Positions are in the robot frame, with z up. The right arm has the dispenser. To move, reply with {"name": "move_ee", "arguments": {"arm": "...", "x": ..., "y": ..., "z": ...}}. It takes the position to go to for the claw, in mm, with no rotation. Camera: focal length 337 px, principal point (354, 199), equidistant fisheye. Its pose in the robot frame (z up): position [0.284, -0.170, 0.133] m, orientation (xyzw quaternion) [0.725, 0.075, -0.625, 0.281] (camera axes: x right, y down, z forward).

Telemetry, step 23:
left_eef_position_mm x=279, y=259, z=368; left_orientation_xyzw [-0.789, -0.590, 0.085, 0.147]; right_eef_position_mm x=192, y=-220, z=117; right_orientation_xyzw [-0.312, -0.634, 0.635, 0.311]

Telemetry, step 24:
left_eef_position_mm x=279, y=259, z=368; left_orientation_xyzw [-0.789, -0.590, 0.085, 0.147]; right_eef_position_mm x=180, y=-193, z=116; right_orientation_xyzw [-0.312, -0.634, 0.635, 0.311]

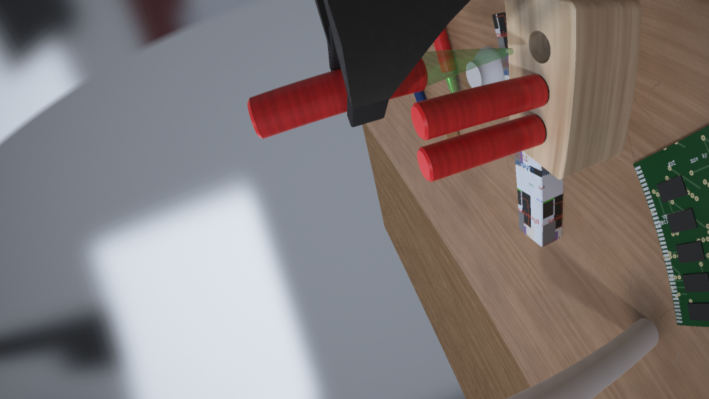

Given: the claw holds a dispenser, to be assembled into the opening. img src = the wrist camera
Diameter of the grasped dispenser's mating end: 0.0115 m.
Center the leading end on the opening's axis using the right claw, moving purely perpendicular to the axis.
{"name": "move_ee", "arguments": {"arm": "right", "x": 180, "y": -193, "z": 116}}
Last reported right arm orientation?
[-0.312, -0.634, 0.635, 0.311]
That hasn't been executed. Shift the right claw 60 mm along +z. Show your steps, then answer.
Now at x=180, y=-193, z=116
Move by x=0, y=0, z=60
x: 180 + 0 = 180
y: -193 + 0 = -193
z: 116 + 60 = 176
So: {"name": "move_ee", "arguments": {"arm": "right", "x": 180, "y": -193, "z": 176}}
